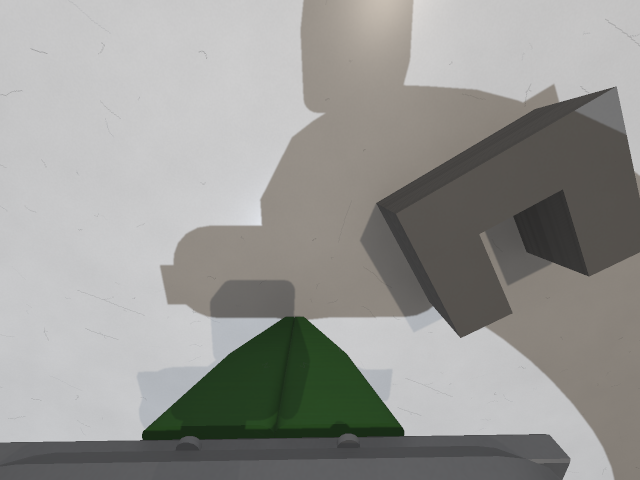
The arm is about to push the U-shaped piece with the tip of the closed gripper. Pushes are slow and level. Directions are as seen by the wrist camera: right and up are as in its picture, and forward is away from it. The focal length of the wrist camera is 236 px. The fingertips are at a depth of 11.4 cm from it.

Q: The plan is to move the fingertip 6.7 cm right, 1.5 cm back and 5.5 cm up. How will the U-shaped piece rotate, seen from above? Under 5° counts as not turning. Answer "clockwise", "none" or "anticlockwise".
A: clockwise
